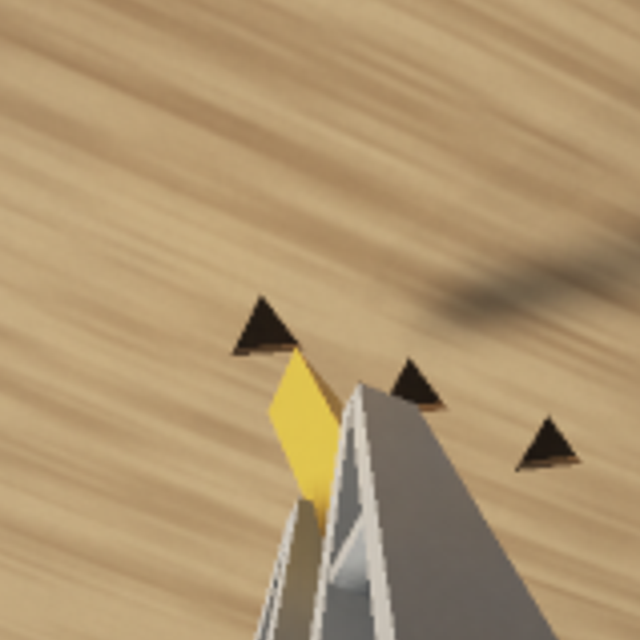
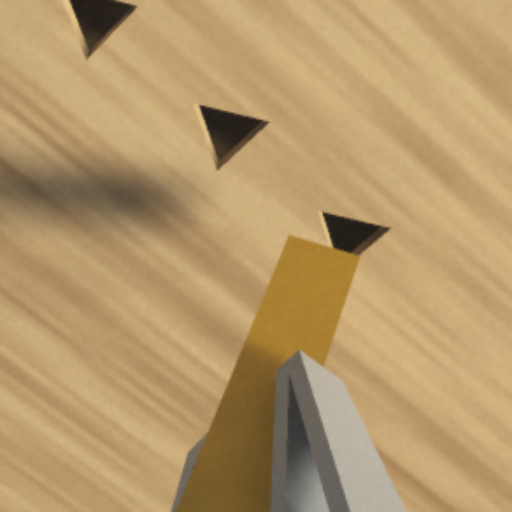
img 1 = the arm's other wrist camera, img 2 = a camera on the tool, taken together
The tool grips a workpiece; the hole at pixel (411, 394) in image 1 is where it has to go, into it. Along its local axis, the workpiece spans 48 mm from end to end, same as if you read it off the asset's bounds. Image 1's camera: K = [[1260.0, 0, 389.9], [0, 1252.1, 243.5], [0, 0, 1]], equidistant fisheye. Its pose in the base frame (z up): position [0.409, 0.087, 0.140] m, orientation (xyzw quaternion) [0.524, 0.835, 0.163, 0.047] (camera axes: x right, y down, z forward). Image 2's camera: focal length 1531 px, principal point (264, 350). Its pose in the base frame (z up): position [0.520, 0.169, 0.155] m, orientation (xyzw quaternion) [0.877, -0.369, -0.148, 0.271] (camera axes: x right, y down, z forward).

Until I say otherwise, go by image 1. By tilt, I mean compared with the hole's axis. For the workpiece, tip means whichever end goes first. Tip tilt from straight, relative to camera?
2.1° away from the camera.
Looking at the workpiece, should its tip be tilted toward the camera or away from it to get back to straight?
toward
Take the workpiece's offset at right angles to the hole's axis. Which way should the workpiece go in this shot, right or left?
It should go right.
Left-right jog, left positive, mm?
-11 mm
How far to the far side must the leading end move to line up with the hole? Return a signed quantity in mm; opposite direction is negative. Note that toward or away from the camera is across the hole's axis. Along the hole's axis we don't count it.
+8
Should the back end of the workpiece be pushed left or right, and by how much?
Left, 9.5°
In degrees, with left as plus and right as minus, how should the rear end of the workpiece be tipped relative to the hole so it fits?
+9.5°
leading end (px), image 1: (300, 385)
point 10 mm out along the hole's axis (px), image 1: (422, 436)
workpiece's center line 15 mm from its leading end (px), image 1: (331, 444)
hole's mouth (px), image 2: (226, 132)
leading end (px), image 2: (320, 260)
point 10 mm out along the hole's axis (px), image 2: (218, 180)
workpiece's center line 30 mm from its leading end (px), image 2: (251, 448)
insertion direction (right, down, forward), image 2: [0.06, -0.58, 0.81]
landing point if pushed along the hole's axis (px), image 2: (323, 213)
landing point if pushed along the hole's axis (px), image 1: (298, 349)
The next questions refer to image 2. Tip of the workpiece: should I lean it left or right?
Left.
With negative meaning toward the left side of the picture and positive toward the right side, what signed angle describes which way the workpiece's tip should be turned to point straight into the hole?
-9.6°
